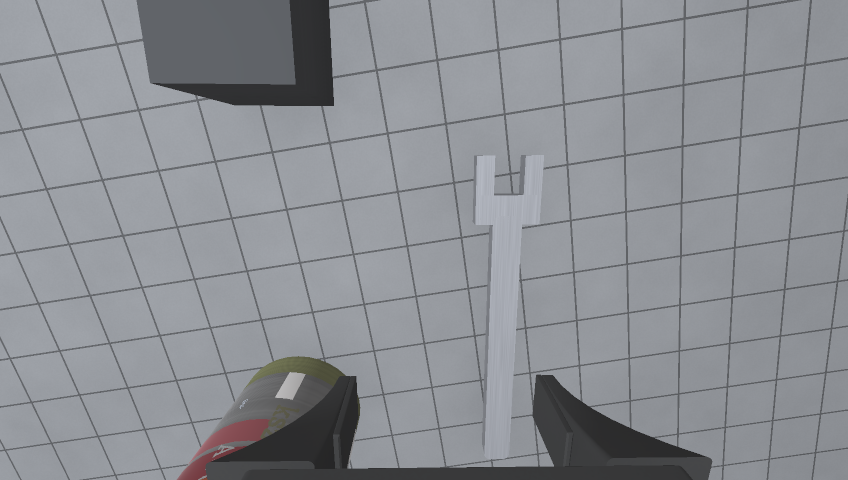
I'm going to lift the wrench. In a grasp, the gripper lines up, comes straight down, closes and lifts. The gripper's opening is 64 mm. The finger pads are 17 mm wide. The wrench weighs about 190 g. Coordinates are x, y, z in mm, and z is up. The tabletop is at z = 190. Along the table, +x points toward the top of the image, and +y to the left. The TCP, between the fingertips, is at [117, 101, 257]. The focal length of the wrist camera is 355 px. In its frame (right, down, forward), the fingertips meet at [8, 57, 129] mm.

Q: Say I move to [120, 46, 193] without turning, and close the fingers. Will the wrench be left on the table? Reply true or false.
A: false

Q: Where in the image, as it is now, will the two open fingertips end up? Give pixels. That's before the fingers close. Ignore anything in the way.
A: [480, 313] and [598, 312]

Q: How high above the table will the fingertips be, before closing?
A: 3 mm
